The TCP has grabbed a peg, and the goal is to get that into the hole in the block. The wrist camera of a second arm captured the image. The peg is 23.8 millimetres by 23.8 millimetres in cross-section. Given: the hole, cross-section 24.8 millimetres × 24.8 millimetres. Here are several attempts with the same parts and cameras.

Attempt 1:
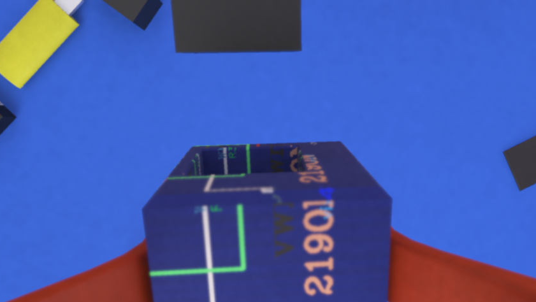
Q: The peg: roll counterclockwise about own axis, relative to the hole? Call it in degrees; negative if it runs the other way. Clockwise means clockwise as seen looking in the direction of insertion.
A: 0
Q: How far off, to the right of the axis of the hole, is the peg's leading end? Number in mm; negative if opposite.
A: 0
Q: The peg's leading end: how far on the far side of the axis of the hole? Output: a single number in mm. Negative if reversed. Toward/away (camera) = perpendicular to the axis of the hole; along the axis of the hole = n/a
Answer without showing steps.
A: 0
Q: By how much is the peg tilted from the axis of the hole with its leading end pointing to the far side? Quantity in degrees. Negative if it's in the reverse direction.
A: 0
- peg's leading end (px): (242, 52)
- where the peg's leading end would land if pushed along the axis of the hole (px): (248, 158)
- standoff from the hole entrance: 24 mm

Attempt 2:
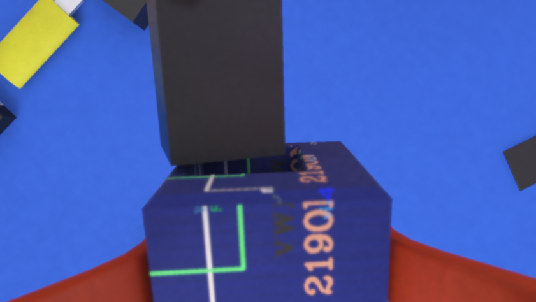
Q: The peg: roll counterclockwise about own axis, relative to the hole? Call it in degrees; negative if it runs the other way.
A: 18
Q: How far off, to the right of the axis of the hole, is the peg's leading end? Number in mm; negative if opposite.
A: -7
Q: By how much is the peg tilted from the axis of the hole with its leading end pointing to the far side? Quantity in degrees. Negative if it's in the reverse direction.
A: -1
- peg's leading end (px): (219, 149)
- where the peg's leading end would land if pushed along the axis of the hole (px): (219, 159)
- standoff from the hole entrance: 2 mm

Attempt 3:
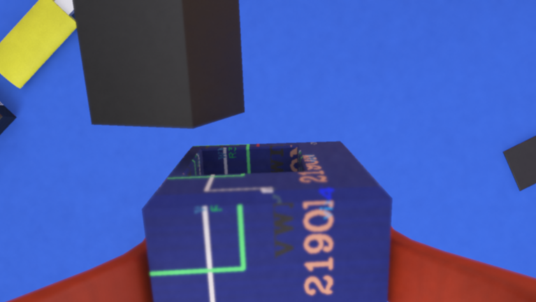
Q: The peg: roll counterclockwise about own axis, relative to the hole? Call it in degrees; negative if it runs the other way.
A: -22
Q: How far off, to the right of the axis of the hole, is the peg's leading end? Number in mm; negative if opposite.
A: -16
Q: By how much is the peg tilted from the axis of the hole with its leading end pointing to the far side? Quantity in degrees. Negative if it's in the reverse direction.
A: 0
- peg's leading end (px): (174, 117)
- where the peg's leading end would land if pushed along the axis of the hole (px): (178, 160)
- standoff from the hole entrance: 10 mm

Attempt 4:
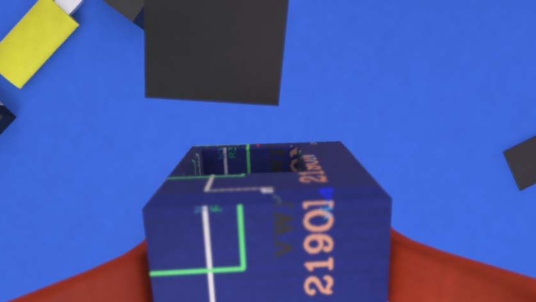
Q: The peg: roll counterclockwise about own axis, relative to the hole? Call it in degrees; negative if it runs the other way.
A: 12
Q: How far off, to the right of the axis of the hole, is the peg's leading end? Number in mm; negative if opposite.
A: -8
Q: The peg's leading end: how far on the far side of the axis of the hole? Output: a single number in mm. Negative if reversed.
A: -6
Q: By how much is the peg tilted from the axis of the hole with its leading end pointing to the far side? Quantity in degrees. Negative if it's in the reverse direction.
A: 4
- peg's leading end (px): (208, 91)
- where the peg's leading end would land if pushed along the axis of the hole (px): (214, 167)
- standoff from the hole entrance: 16 mm

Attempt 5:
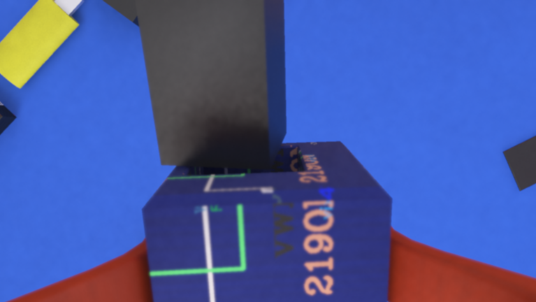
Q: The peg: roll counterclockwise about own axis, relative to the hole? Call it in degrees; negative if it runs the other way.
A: -11
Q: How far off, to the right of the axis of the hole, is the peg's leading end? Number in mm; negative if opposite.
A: -4
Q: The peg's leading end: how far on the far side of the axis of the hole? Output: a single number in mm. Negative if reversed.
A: 3
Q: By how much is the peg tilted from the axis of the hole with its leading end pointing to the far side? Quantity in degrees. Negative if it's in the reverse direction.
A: 9
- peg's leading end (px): (229, 147)
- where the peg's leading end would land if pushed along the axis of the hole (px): (230, 156)
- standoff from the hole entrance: 2 mm

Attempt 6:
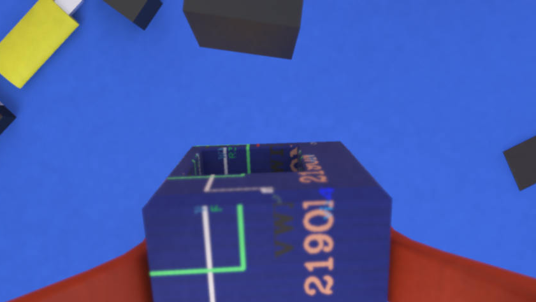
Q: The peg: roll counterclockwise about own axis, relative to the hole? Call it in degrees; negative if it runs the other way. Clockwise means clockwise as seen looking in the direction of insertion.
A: 0
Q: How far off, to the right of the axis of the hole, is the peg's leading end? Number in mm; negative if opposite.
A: 1
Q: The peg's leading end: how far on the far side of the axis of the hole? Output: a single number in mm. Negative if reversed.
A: 7
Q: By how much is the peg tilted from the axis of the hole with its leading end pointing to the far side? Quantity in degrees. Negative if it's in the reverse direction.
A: -16
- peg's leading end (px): (244, 38)
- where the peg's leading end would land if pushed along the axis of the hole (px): (250, 152)
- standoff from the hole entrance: 27 mm

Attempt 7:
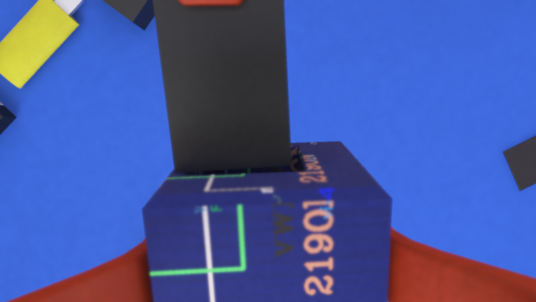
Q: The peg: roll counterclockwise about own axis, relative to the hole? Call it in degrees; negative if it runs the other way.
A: 1
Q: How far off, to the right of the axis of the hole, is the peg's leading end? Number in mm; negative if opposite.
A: -3
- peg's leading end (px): (236, 155)
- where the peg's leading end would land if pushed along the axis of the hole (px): (236, 159)
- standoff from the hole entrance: 1 mm

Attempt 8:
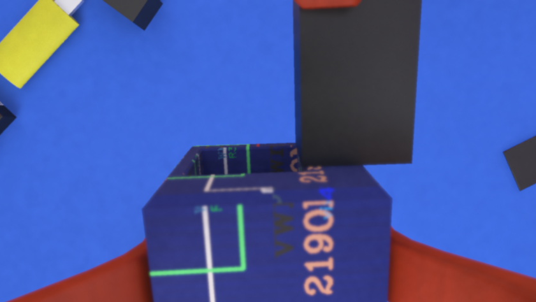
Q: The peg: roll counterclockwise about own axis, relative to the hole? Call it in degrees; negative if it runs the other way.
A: -1
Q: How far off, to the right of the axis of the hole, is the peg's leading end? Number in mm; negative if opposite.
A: 24
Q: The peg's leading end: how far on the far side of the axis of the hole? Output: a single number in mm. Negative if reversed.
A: 3
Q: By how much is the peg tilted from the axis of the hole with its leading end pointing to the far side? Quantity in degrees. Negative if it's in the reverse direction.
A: 0
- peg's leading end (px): (347, 153)
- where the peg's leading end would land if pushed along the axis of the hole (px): (347, 153)
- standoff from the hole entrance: 0 mm
